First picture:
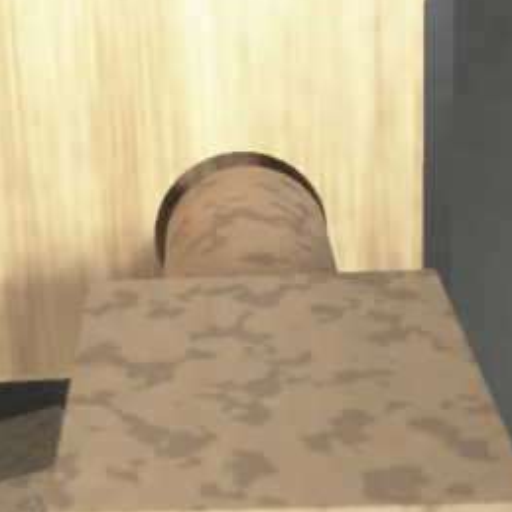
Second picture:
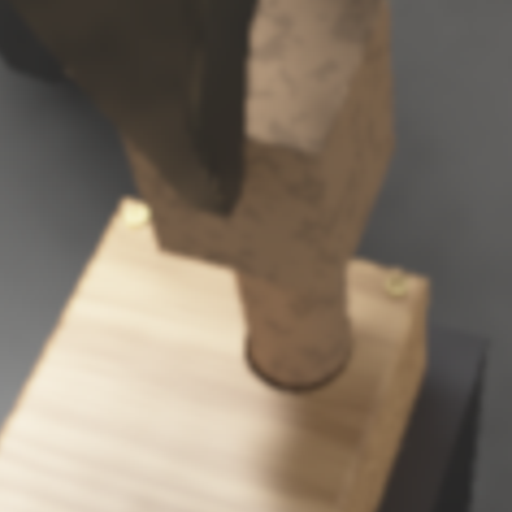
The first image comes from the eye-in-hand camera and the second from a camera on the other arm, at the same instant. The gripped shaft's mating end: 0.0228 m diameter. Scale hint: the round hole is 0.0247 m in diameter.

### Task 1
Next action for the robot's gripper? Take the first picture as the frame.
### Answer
Swing the gripped shaft's rear end 2.1 degrees to the right, pivoting on its tip. Move the gripped shaft 0.7 mm nearer to the camera. Then slide it straight in.
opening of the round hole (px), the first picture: (240, 233)
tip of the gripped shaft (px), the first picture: (246, 242)
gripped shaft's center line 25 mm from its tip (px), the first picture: (253, 314)
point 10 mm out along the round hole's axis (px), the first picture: (246, 259)
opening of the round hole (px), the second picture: (297, 344)
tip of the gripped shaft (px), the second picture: (300, 338)
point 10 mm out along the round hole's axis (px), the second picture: (294, 321)
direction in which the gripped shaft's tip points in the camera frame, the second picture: [0.01, 0.55, 0.84]
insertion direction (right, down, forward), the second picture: [-0.01, 0.57, 0.82]
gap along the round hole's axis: 2.1 mm
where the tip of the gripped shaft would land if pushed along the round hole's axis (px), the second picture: (301, 343)
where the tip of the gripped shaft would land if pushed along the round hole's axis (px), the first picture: (245, 237)

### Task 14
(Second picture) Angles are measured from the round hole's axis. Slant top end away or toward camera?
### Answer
away

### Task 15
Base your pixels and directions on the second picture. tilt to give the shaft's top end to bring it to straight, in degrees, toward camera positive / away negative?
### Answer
-1.8°

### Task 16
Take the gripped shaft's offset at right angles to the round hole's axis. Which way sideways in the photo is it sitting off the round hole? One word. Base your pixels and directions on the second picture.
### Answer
right

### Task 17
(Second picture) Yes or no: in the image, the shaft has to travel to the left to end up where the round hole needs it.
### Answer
Yes
